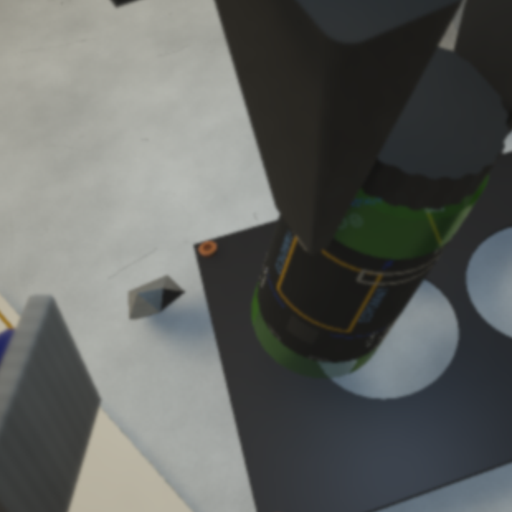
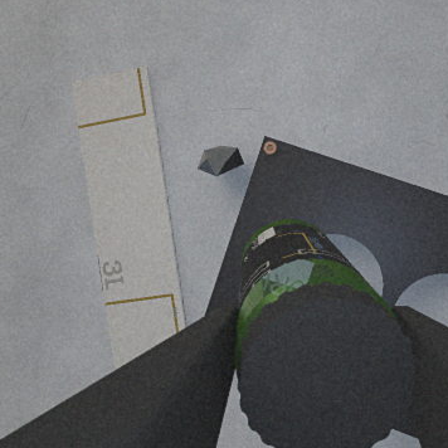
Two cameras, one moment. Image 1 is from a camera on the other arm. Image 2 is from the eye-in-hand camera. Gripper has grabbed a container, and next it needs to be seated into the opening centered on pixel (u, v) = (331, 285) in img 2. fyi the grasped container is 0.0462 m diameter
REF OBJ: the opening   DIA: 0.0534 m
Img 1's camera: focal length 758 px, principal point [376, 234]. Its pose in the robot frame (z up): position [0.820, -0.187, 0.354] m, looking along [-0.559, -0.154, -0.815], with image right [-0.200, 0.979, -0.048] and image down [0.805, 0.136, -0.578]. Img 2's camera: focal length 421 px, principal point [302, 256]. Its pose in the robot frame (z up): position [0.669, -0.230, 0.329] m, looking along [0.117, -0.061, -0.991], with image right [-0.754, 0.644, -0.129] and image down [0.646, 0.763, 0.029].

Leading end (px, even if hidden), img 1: [317, 317]
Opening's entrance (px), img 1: [384, 329]
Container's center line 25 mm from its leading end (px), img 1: [334, 282]
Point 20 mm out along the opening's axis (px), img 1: [382, 301]
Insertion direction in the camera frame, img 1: [0.05, 0.58, 0.81]
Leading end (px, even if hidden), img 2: [288, 265]
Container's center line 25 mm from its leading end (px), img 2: [294, 280]
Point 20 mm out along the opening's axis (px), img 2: [328, 289]
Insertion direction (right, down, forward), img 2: [0.13, -0.03, 0.99]
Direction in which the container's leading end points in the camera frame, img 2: [-0.12, -0.24, 0.96]
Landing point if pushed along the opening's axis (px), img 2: [293, 263]
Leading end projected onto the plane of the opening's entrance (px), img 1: [322, 339]
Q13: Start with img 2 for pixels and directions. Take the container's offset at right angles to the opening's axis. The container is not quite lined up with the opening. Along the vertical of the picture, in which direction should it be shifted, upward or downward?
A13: Downward
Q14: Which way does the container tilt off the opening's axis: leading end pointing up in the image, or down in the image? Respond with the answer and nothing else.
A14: Up
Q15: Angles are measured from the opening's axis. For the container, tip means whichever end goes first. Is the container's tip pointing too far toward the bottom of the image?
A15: No
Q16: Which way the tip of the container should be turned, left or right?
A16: It should be turned to the right.
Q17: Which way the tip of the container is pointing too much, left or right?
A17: It points too much to the left.
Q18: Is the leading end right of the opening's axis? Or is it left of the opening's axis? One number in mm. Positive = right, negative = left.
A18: -19.8
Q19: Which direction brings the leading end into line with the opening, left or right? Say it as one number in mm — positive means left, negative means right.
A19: -19.8
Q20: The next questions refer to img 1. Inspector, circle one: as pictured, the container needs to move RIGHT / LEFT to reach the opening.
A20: Right
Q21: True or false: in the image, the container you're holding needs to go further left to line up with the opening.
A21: False
